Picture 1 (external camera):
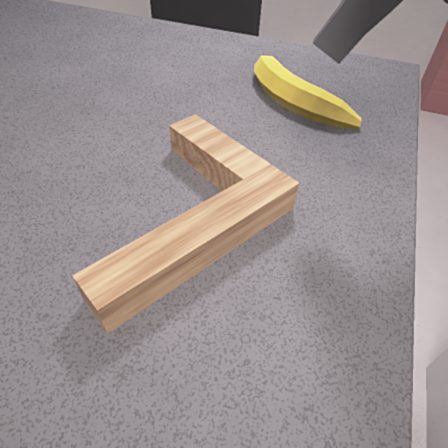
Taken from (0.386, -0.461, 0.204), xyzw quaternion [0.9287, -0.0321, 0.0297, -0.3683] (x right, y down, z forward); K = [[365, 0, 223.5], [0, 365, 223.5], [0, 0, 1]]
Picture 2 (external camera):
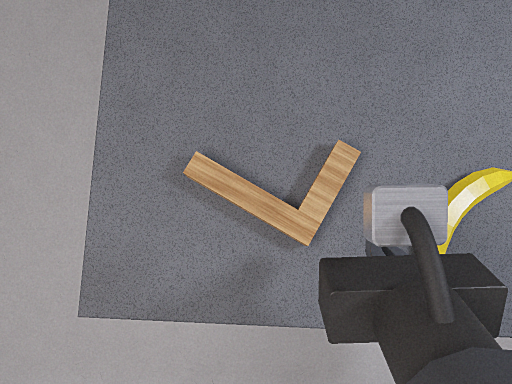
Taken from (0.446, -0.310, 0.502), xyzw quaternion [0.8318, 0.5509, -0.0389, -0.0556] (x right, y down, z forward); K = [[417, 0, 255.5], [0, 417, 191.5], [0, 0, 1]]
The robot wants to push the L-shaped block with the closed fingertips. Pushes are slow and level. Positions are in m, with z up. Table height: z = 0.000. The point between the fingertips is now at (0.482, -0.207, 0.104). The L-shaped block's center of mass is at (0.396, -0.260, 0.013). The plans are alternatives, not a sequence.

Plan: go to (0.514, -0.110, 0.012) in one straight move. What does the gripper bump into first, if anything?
The banana

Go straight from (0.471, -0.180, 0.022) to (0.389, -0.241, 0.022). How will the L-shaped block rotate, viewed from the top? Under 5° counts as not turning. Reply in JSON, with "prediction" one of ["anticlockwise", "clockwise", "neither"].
{"prediction": "anticlockwise"}

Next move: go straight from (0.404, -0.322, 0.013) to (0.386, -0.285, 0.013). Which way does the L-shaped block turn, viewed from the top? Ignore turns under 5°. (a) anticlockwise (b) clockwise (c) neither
b

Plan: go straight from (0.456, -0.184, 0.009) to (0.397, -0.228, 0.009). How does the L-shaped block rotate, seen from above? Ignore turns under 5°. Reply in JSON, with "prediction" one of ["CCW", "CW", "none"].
{"prediction": "CCW"}

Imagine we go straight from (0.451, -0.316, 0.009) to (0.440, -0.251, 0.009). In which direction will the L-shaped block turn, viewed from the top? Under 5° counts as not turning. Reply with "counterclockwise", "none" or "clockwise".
counterclockwise

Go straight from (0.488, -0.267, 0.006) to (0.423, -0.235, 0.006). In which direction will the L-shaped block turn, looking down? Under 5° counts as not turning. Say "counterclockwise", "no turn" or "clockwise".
counterclockwise

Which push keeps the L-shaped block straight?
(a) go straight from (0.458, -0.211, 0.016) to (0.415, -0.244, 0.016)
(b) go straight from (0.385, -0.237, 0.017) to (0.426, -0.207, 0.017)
(a)

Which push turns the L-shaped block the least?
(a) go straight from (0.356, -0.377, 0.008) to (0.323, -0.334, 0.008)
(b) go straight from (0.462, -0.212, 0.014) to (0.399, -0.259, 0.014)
(b)
